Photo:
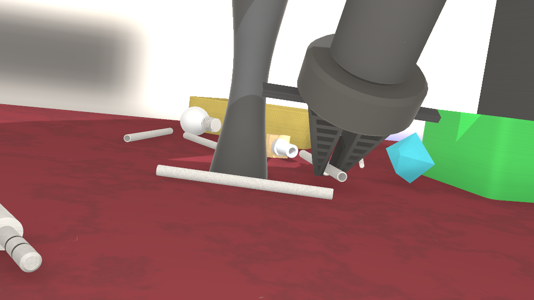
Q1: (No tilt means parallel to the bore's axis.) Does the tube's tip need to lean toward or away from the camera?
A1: It needs to lean toward the camera.
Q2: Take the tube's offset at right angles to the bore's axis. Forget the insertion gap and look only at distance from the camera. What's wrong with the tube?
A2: Too far from the camera.
